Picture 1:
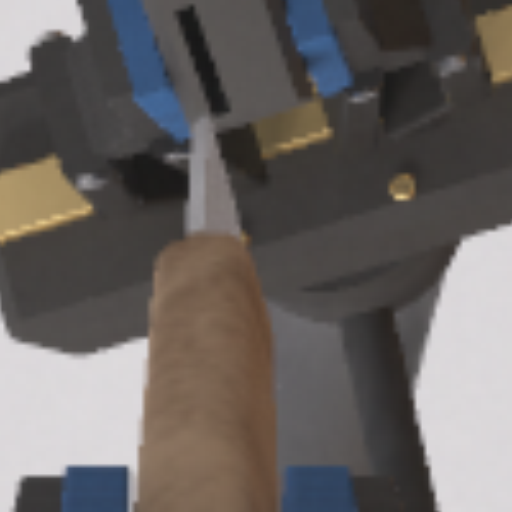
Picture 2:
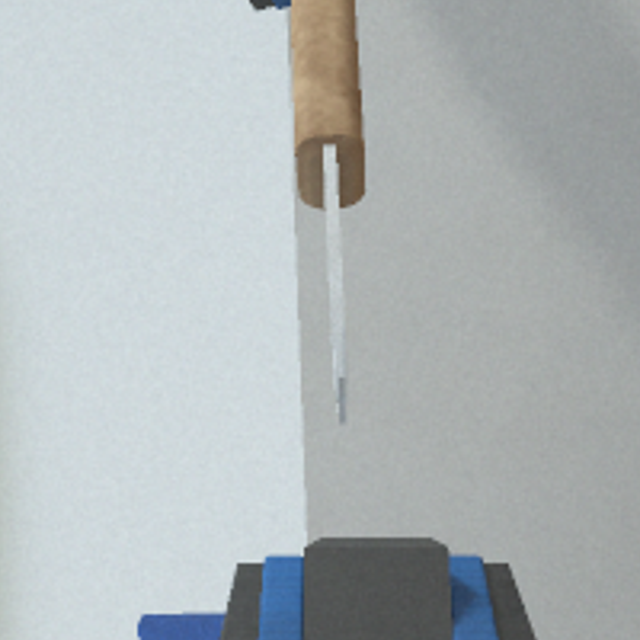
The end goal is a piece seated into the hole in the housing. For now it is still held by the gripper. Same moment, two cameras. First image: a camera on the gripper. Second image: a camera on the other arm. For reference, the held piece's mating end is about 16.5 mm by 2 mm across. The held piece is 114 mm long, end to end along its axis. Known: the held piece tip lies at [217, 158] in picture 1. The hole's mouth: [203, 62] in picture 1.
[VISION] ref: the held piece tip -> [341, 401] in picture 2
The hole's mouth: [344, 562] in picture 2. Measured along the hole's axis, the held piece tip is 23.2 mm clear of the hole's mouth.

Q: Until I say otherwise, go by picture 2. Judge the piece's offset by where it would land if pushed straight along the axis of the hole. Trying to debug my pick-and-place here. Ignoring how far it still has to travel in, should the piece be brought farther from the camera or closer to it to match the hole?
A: Farther
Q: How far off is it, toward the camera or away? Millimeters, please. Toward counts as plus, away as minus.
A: +5 mm
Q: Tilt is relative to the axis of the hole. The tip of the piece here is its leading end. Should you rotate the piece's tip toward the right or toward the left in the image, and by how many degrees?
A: Toward the left, 1.9°
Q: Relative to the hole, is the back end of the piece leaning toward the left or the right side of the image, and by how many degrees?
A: Toward the left side, 1.9 degrees
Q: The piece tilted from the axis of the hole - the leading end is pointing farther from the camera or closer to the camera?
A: closer
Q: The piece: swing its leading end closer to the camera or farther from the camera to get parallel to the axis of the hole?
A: farther
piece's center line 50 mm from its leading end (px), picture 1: [213, 327]
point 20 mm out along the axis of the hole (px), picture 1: [208, 118]
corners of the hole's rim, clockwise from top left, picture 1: [174, 11], [193, 4], [231, 111], [212, 117]
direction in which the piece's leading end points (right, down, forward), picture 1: [0.04, -0.47, 0.88]
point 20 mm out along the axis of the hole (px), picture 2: [343, 435]
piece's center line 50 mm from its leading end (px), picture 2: [329, 143]
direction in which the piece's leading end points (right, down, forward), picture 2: [0.03, 0.88, -0.47]
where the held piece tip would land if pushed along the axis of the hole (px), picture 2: [343, 551]
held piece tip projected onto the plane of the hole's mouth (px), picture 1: [211, 90]
